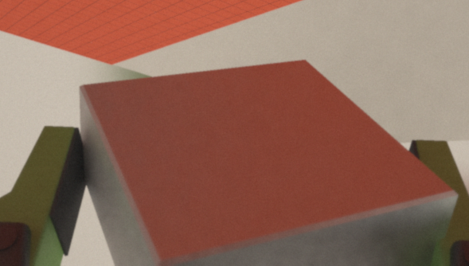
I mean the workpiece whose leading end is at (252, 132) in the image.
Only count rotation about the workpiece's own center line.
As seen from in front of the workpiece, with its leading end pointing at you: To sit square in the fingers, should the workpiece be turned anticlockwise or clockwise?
clockwise
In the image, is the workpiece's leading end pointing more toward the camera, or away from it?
toward
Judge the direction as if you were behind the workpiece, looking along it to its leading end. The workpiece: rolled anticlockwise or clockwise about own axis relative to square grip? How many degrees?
clockwise, 26.0°
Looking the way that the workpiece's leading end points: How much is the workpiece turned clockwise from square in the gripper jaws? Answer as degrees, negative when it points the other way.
+26.0
